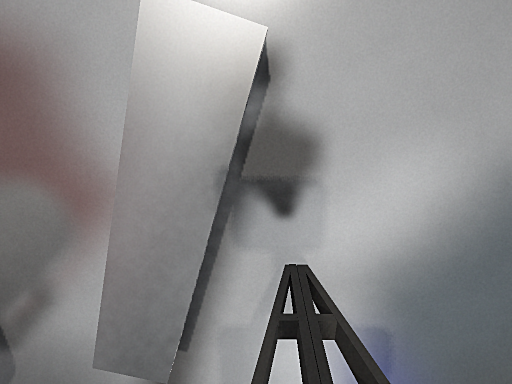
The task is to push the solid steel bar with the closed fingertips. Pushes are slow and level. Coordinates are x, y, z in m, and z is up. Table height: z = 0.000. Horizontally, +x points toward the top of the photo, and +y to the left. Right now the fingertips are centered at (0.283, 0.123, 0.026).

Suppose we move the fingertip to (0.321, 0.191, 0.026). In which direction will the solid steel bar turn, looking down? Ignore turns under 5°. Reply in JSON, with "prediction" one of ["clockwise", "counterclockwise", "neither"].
{"prediction": "counterclockwise"}

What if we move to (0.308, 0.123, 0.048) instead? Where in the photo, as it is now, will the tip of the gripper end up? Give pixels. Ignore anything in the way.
(308, 247)
